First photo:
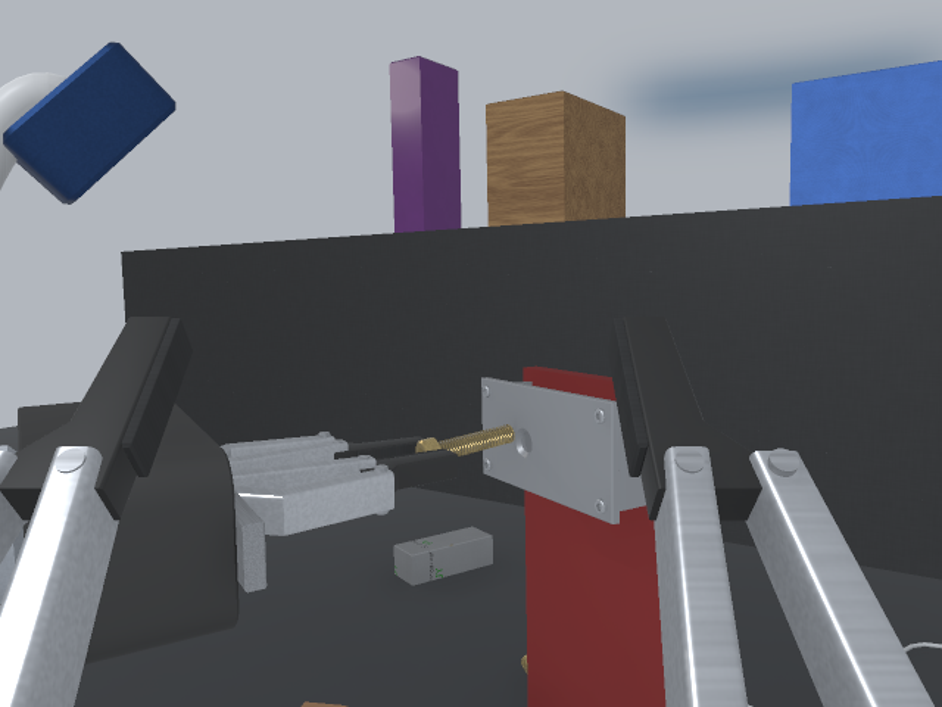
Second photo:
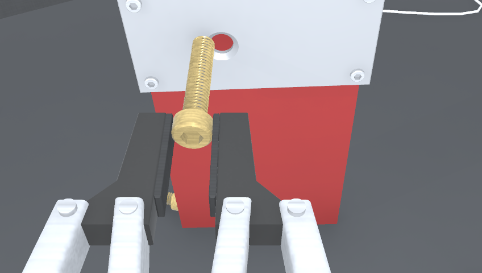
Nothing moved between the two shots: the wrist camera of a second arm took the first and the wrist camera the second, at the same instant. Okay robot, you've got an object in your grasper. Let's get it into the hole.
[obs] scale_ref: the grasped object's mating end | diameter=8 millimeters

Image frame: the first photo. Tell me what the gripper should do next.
Tilt the object's rear end 5° toward the top of the picture and 4° toward the viewer, pivoting on its leading end. Move the object 4.7 mm toward the bottom of the picture and 4.9 mm toward the viewer. Then slide it straight in.
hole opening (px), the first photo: (523, 442)
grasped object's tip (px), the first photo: (510, 433)
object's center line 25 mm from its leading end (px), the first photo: (458, 446)
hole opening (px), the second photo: (221, 46)
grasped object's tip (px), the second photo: (203, 43)
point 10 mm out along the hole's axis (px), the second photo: (220, 63)
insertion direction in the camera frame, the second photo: [0.00, -0.71, 0.70]
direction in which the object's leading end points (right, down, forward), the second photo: [0.04, -0.79, 0.62]
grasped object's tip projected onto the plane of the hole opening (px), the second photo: (204, 39)
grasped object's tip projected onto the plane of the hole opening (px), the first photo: (515, 432)
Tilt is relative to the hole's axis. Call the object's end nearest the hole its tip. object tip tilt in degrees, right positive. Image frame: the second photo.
2
